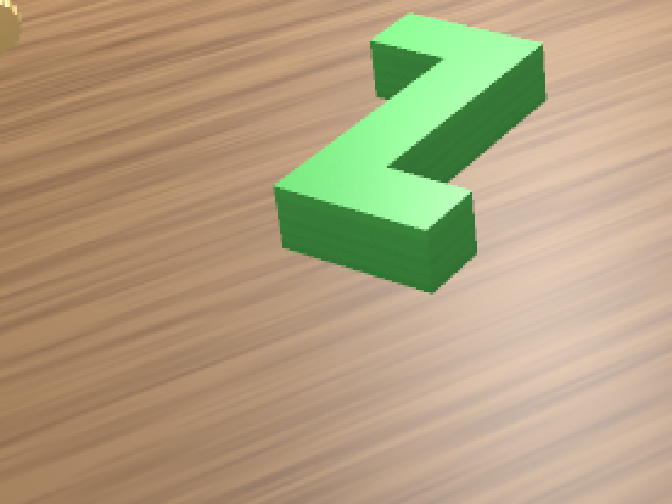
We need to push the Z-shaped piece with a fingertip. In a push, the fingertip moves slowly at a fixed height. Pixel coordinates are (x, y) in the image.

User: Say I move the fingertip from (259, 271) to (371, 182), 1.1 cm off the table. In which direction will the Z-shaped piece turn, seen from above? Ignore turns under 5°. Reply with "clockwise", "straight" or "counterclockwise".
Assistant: straight
